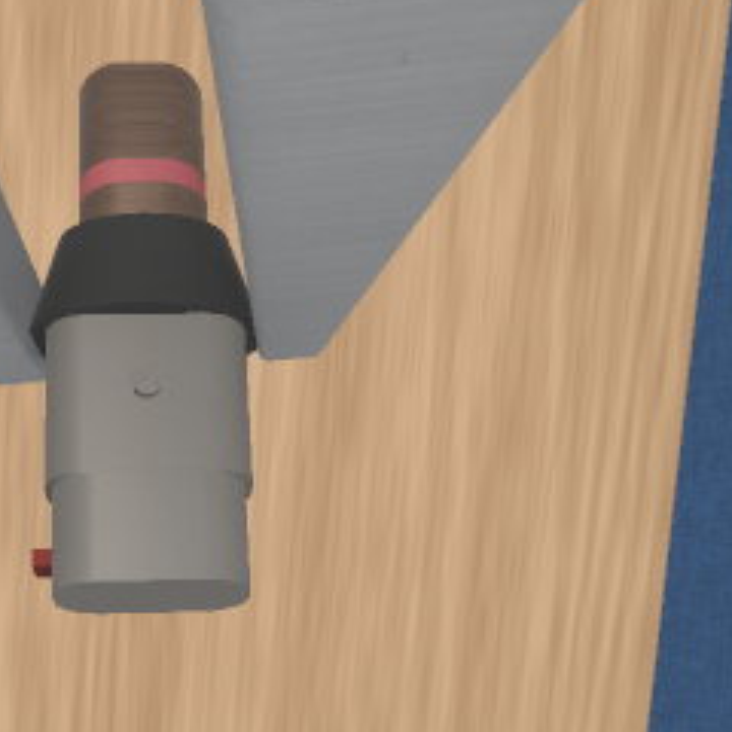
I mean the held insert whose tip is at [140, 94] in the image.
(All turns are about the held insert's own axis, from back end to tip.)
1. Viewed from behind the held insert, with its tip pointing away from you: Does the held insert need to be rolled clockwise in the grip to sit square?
no
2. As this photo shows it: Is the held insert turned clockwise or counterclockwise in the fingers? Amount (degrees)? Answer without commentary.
9° clockwise
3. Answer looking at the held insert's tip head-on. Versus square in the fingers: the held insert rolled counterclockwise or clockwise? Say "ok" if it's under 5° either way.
counterclockwise
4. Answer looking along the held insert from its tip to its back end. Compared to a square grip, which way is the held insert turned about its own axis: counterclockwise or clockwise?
counterclockwise
